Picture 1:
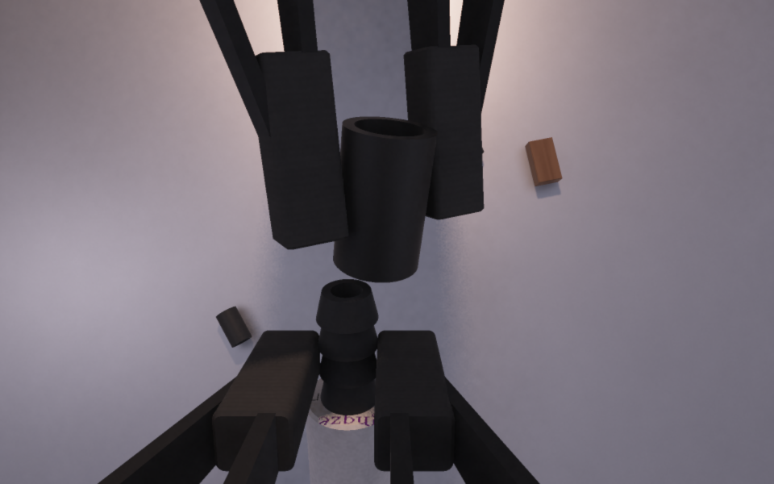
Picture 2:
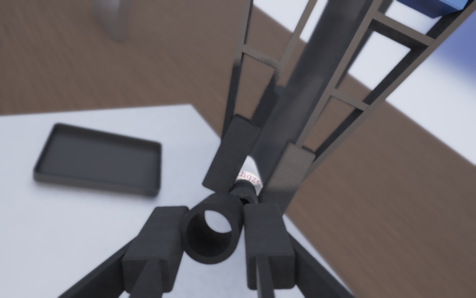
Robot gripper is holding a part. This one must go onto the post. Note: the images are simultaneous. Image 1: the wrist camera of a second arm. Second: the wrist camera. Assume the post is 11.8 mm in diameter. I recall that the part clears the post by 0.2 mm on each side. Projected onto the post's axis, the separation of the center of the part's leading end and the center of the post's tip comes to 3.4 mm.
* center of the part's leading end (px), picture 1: [375, 262]
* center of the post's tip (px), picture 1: [346, 290]
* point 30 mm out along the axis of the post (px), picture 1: [340, 125]
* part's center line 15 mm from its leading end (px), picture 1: [383, 187]
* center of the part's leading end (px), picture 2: [222, 214]
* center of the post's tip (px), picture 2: [242, 206]
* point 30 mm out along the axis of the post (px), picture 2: [242, 235]
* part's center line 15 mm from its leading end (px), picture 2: [215, 224]
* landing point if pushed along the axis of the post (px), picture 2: [222, 212]
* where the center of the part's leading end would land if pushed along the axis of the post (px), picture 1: [375, 278]
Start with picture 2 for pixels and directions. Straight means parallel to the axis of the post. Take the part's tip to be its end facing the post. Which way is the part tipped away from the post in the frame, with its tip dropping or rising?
dropping
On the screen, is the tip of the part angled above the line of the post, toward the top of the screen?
No
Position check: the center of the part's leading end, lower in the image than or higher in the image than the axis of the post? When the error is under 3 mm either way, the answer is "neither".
neither
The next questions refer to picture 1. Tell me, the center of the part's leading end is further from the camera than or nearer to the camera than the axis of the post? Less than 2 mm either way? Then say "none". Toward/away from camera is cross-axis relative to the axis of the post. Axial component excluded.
further
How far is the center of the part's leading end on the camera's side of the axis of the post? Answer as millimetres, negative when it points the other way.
-4.5
